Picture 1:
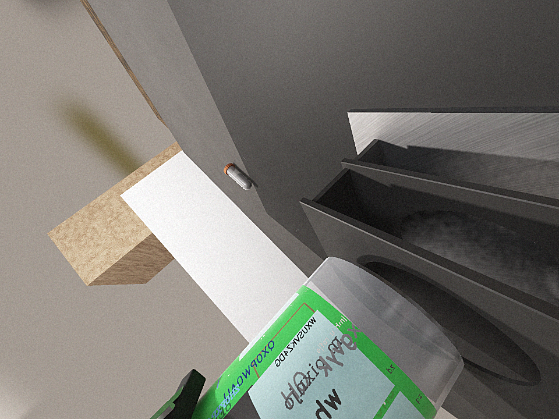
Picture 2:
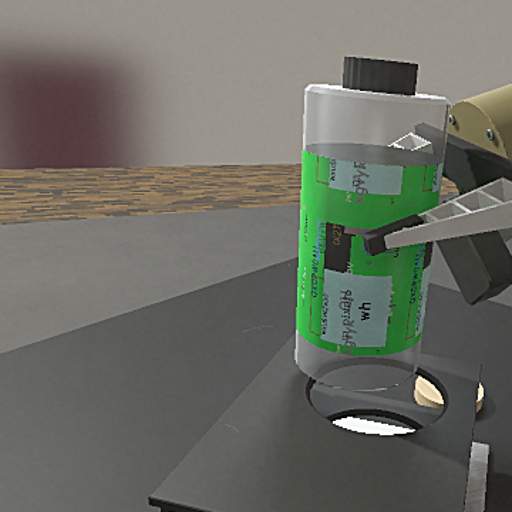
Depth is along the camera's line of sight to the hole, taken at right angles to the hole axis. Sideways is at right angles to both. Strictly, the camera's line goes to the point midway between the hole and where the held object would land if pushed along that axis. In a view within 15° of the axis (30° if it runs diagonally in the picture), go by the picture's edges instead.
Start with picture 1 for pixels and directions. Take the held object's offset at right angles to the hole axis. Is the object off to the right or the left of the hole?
It's off to the left.

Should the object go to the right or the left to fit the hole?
It should go to the right.

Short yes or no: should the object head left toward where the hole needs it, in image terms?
No

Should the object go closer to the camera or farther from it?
Farther

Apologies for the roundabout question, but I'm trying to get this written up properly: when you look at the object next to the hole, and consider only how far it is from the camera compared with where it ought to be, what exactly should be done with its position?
Move it farther from the camera
